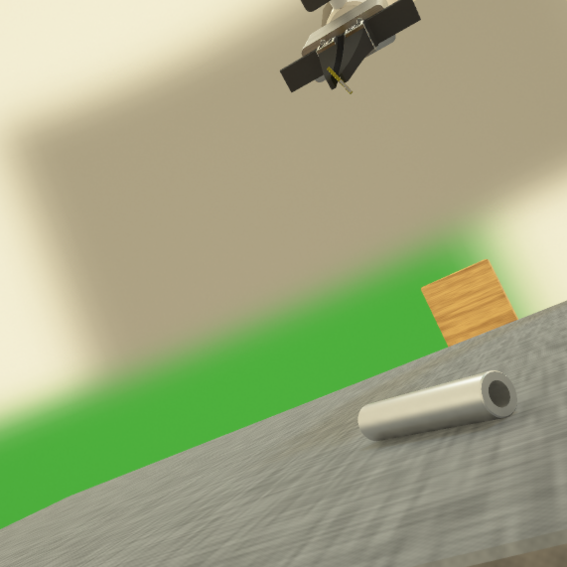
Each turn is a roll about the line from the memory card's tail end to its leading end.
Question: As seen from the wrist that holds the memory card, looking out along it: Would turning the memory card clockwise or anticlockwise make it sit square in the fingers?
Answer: anticlockwise

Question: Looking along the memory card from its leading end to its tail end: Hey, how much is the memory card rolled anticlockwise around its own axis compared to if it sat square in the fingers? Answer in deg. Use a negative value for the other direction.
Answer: 18

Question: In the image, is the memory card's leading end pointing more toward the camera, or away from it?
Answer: toward
